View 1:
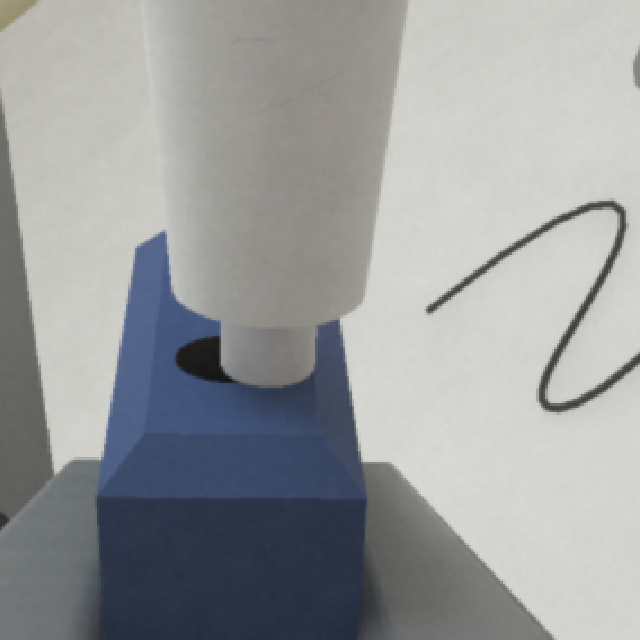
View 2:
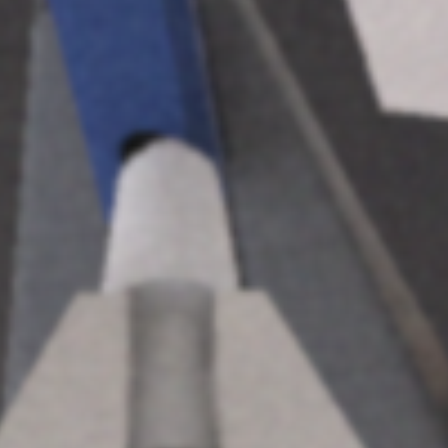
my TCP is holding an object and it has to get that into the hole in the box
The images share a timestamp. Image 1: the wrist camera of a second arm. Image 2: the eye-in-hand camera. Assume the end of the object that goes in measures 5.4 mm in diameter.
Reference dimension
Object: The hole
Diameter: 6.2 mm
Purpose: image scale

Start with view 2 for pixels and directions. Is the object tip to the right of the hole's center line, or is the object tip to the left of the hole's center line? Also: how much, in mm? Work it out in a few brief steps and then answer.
Tip at x=168, y=158, hole at x=146, y=152
Gap along the axis ≈ 0.2 mm
Pushed straight in, it lands at x=168, y=157
Its miss has a component of 22.4 px right
Scale that way ≈ 9.11 px/mm
Offset = 22.4 / 9.11 = 2.5 mm
Answer: right, 2.5 mm
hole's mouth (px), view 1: x=228, y=358
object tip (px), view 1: x=267, y=366
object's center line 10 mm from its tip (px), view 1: x=271, y=198
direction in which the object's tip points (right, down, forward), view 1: [-0.07, 0.83, 0.56]
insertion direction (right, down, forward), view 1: [-0.07, 0.83, 0.56]
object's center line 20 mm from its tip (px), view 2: x=170, y=279
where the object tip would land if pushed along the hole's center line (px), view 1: x=267, y=368
